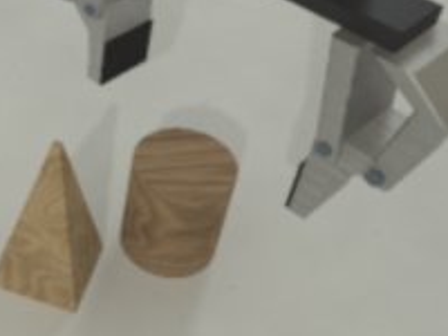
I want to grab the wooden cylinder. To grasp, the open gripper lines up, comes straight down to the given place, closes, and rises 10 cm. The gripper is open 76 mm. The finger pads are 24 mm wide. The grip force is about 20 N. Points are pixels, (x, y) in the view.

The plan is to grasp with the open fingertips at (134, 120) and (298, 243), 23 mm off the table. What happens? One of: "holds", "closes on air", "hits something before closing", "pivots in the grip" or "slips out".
holds
